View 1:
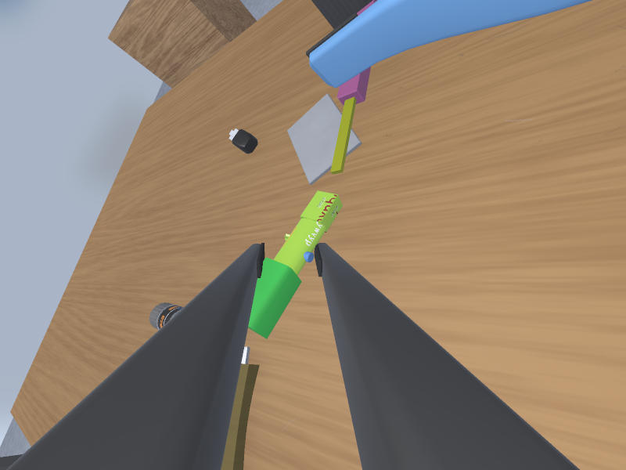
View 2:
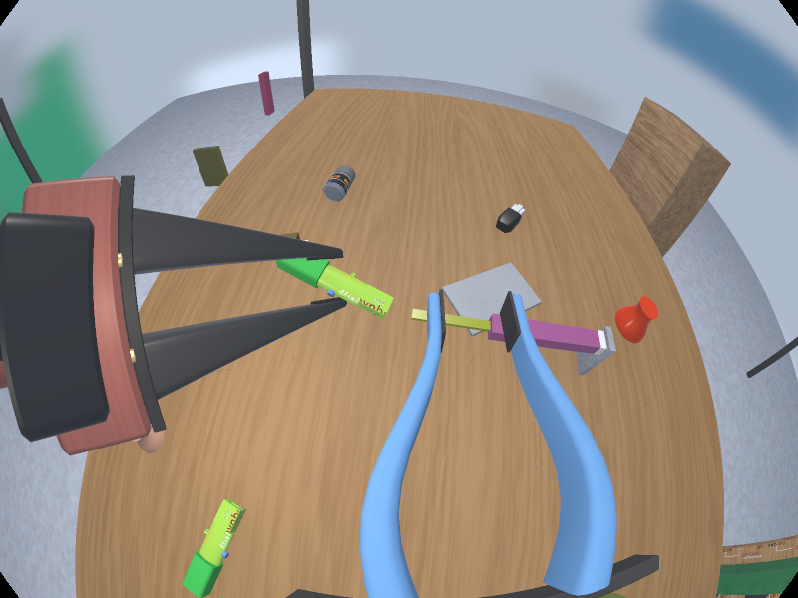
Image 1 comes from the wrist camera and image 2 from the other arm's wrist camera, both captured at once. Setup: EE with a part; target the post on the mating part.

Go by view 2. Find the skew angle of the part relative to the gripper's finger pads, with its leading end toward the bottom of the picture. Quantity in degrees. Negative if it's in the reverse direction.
32
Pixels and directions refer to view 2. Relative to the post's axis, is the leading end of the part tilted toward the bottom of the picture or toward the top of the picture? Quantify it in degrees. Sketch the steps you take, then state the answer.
Leading end at (388,308)
50 mm back along its center line: (310,268)
If it were straight, that would be at (305,294)
The difference has a component of 26.5 px toward the top of the picture
At about 1.73 px/mm, that's 26.5 / 1.73 = 15.3 mm
Its tail end leans asin(15.3 / 50) = 18° that way, so its leading end points toward the bottom of the picture
=> 18 degrees down
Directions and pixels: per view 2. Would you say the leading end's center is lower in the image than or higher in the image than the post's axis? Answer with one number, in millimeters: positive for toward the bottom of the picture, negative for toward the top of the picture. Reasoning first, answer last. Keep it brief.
Leading end at (388,308), post at (412,314)
Gap along the axis ≈ 13.5 mm
Pushed straight on, it lands at (412,312)
Its miss has a component of 1.5 px toward the top of the picture
Scale that way ≈ 1.78 px/mm
Offset = 1.5 / 1.78 = 0.8 mm
=> -0.8
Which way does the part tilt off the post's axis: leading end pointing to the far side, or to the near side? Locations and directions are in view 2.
Far side
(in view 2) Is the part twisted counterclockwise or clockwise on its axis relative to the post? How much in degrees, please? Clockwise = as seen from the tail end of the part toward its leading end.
12 degrees clockwise
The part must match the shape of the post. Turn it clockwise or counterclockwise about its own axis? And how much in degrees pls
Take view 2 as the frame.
12 degrees counterclockwise
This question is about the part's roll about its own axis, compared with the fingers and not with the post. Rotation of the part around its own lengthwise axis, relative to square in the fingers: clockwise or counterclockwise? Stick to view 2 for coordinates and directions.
Counterclockwise
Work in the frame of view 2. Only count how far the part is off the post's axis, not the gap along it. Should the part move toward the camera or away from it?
toward
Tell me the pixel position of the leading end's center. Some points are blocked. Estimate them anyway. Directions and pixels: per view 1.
(330,198)
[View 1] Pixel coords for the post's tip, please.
(336,172)
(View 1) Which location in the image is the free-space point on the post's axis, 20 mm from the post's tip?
(329,209)
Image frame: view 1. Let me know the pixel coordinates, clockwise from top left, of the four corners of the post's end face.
(330,172), (340,169), (343,172), (332,174)
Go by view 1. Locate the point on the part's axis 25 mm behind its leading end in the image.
(303,238)
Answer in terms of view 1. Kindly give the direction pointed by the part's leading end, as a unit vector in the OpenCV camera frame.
[0.50, -0.78, 0.39]
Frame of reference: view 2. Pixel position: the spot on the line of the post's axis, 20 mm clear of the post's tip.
(376,308)
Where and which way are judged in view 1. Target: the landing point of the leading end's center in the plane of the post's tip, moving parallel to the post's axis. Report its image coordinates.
(335,173)
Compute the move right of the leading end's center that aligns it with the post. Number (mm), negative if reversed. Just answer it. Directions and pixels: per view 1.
0.6
